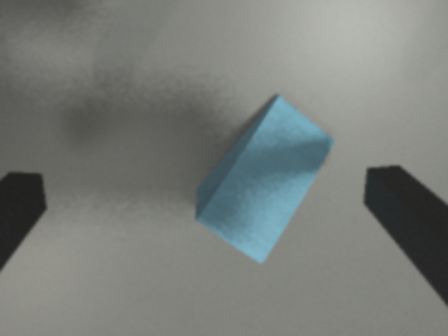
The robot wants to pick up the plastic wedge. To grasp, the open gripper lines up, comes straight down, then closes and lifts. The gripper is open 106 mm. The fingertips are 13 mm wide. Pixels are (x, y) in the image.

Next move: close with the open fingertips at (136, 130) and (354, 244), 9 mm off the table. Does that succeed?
Yes
